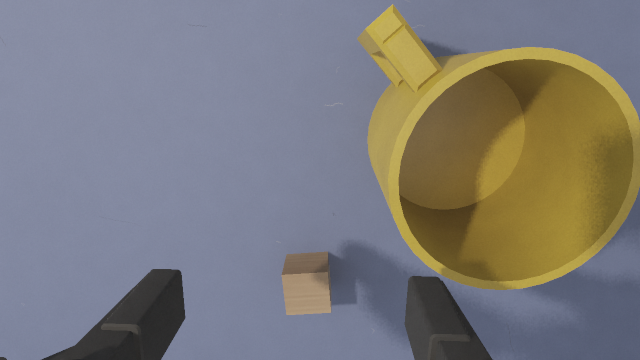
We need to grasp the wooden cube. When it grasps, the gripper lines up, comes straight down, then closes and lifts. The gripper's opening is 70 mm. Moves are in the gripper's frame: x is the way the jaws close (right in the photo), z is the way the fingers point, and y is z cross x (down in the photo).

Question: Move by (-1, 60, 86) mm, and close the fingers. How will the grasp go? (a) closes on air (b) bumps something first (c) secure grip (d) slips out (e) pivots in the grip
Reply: c

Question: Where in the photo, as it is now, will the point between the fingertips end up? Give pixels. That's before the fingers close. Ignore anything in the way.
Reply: (306, 307)

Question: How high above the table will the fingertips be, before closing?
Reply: 14 mm

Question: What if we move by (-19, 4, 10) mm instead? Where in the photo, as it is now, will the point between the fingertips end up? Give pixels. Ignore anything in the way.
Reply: (242, 289)

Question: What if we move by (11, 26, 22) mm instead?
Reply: (328, 328)
